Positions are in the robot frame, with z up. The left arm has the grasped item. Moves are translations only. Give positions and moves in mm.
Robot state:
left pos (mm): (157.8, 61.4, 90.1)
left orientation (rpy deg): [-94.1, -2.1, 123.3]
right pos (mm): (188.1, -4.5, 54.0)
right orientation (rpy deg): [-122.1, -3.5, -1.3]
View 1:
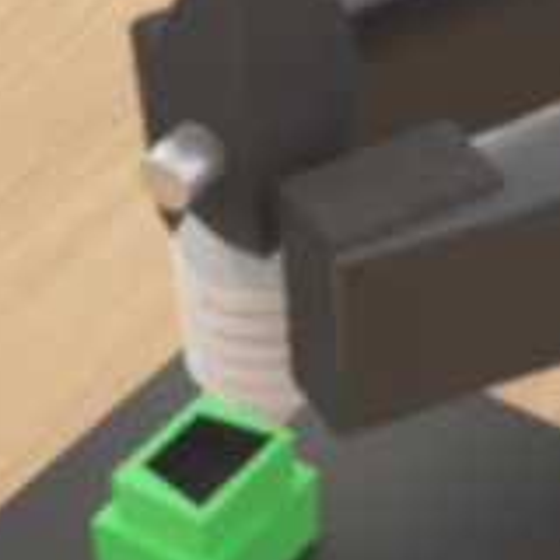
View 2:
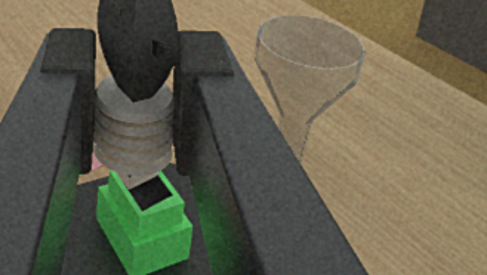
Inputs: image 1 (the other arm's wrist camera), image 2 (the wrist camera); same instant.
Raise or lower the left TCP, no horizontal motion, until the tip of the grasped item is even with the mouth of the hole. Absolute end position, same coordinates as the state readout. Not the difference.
(157.8, 61.4, 78.2)
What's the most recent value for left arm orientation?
[-94.1, -2.1, 123.3]
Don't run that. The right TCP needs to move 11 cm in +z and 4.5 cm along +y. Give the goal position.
(188.1, 40.5, 164.0)
